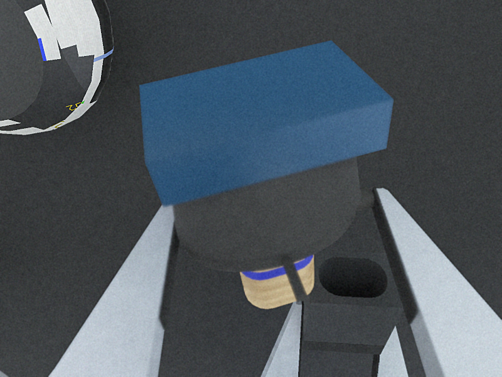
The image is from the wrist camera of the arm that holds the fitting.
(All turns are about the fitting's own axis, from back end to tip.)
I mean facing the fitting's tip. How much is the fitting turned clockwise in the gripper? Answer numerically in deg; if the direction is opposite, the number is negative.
+13.3
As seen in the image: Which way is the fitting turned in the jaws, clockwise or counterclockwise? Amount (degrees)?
counterclockwise, 13.3°
